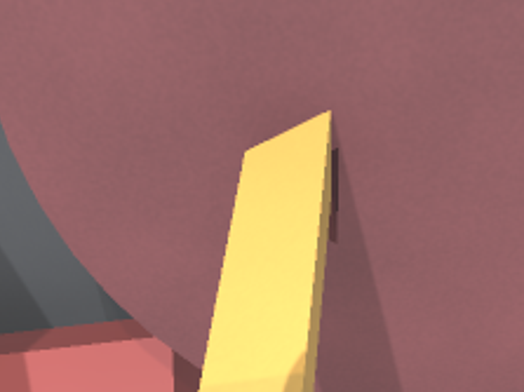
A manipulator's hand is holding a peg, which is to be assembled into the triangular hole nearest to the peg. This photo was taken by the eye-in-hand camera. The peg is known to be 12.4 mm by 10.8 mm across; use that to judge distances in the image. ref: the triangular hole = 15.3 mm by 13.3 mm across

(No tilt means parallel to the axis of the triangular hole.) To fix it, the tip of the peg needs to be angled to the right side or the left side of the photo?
It needs to be angled to the left side.
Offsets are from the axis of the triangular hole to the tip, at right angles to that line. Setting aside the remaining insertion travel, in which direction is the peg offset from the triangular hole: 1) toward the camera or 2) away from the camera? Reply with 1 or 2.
1
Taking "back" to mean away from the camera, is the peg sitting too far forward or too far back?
too far forward
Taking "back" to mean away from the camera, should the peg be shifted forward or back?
back
